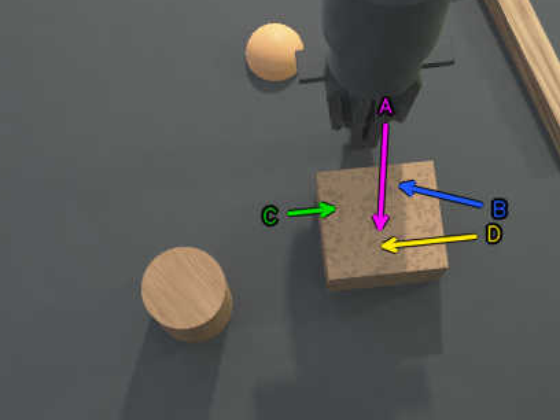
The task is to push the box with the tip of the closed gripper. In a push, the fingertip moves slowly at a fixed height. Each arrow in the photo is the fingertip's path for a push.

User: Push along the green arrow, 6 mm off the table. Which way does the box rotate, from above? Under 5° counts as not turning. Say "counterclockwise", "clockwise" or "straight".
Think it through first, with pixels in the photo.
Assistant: The push goes from (289, 213) to (332, 208).
In the photo, it goes mostly right.
The center of mass is at (379, 227). Projected to the push's height, it's at (377, 232).
The push's line passes above the center of mass.
Pushing right, above the center of mass, turns it clockwise.
Answer: clockwise
